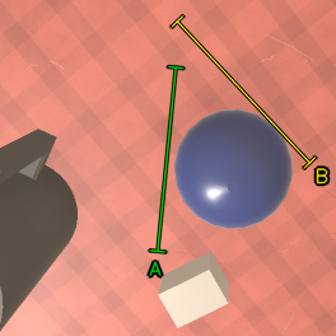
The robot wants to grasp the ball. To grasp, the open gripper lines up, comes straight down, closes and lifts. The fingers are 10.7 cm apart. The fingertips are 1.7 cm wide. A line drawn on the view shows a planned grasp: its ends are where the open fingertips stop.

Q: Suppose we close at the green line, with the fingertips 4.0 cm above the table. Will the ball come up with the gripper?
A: No
